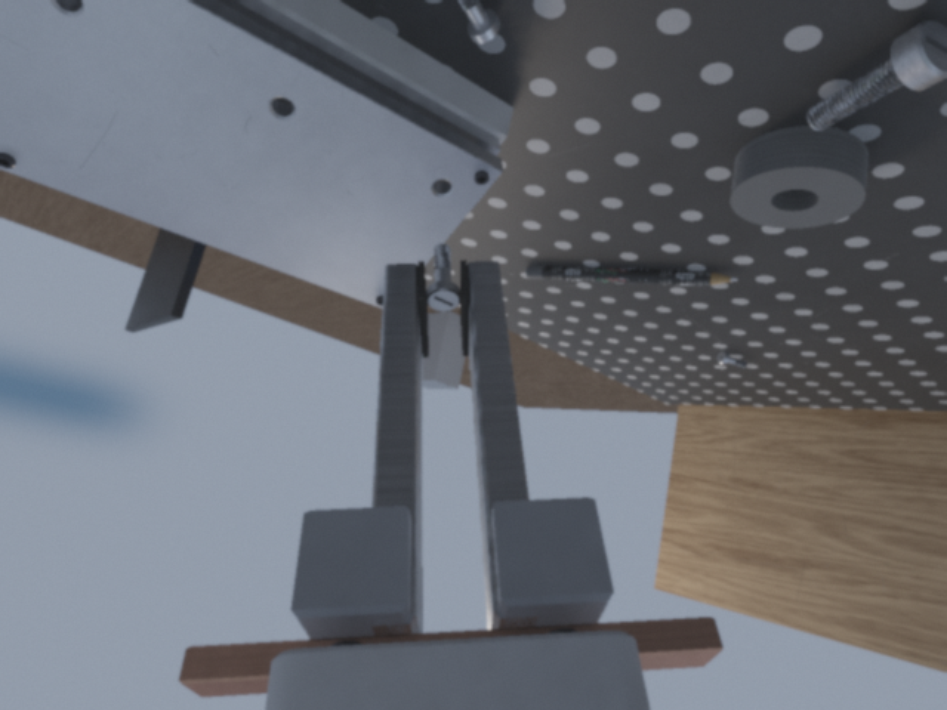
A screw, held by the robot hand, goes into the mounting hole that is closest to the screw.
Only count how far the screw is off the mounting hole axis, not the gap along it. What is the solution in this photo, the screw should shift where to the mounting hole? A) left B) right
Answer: B

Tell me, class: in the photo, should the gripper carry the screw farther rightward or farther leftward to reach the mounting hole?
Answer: It should carry it farther rightward.

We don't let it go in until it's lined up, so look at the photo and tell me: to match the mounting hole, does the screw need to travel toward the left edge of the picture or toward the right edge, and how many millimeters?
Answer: Toward the right edge, 0.9 mm

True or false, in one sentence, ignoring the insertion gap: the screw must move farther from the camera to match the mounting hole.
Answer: True, it must move farther from the camera.

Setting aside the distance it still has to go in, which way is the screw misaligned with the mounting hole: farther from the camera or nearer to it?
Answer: Nearer
